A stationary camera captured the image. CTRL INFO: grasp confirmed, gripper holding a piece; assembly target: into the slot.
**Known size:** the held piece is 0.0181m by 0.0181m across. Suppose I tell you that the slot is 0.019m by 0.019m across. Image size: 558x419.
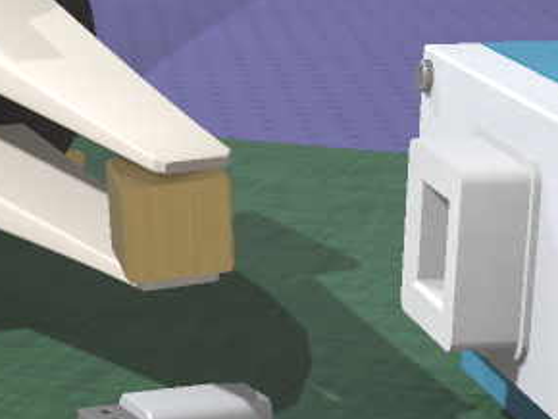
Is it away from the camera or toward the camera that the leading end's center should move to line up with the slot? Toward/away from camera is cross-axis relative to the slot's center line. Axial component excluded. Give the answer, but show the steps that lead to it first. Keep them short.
Leading end at (223, 207), slot at (429, 243)
Gap along the axis ≈ 38.4 mm
Pushed straight in, it lands at (424, 201)
Its miss has a component of 4.8 px away from the camera
Scale that way ≈ 1.54 px/mm
Offset = 4.8 / 1.54 = 3.1 mm
Final answer: toward
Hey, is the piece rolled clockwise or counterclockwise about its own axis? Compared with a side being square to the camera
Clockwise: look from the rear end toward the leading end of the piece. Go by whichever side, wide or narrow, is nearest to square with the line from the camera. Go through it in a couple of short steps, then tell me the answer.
Across its leading end, its midline runs from (221, 165) to (225, 249)
Square to the camera, that would run from (218, 163) to (228, 252)
So it's rolled about 20° clockwise
Final answer: clockwise
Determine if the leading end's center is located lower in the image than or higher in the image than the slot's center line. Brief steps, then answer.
Leading end at (223, 207), slot at (429, 243)
Gap along the axis ≈ 38.4 mm
Pushed straight in, it lands at (424, 201)
Its miss has a component of 41.5 px up in the image
Scale that way ≈ 5.4 px/mm
Offset = 41.5 / 5.4 = 7.7 mm
Final answer: higher
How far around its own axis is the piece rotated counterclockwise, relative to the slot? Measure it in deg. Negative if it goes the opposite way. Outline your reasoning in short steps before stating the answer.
Across its leading end, its midline runs from (221, 165) to (225, 249)
Matched to the slot, that would run from (220, 163) to (226, 251)
So it's rolled about 6° clockwise
Final answer: -6
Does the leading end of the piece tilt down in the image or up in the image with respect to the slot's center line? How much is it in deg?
5° up
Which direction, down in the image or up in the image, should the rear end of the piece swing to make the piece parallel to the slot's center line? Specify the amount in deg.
5° up
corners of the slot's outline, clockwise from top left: (418, 182), (447, 204), (441, 305), (412, 280)
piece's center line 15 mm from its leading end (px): (143, 217)
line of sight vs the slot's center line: 73°
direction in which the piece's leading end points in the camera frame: [0.99, -0.14, 0.10]
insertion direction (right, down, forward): [0.99, -0.05, 0.13]
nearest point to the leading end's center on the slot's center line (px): (227, 249)
